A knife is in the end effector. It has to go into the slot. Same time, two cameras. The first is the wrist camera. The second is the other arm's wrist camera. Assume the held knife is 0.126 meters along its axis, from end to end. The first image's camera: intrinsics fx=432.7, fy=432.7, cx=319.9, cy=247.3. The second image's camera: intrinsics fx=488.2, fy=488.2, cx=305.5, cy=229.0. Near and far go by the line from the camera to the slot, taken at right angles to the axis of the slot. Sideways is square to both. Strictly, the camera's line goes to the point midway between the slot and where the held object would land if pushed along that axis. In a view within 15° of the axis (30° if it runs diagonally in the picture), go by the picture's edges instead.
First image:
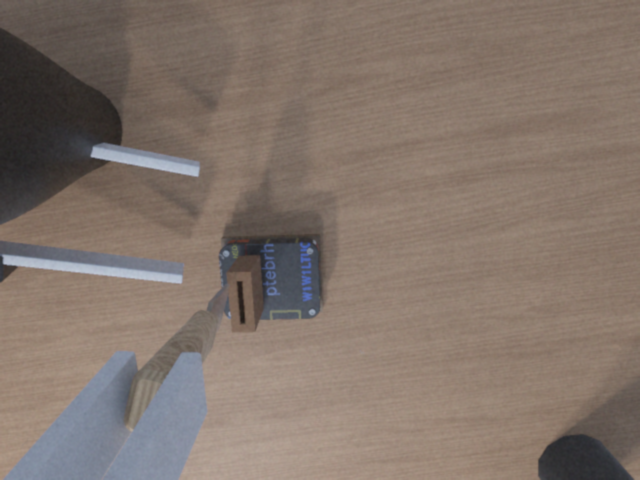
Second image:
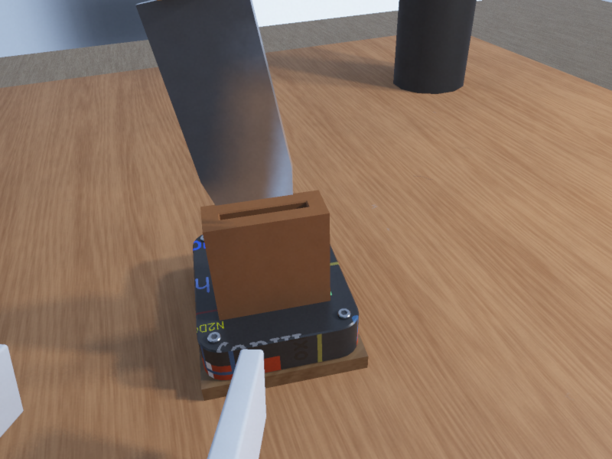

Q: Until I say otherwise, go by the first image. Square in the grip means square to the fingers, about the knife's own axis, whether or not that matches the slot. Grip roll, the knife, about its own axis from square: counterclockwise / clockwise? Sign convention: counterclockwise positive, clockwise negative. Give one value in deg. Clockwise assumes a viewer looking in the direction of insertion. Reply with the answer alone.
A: -14
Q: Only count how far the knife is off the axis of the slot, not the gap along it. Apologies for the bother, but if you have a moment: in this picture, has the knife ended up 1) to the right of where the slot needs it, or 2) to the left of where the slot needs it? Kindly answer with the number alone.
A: 2
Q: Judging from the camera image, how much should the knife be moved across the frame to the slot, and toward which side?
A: 7.9 mm toward the right
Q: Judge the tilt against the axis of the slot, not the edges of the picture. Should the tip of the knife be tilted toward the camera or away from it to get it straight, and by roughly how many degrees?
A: Toward the camera, 10°
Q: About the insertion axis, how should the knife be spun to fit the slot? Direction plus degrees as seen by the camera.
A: CCW 16°
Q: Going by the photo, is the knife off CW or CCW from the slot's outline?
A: It's off 16° CW.
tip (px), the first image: (224, 303)
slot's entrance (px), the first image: (241, 302)
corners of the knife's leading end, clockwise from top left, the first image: (228, 284), (230, 284), (221, 323), (219, 322)
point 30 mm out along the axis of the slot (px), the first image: (230, 324)
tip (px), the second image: (253, 199)
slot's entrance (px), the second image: (263, 210)
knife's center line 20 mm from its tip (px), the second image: (233, 132)
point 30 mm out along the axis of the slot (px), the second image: (254, 115)
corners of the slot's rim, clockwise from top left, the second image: (219, 213), (305, 201), (308, 206), (220, 219)
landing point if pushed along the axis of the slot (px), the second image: (256, 225)
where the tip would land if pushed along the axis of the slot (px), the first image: (228, 298)
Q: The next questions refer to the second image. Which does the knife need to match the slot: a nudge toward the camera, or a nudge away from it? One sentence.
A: It needs a nudge away from the camera.
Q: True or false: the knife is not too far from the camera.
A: True
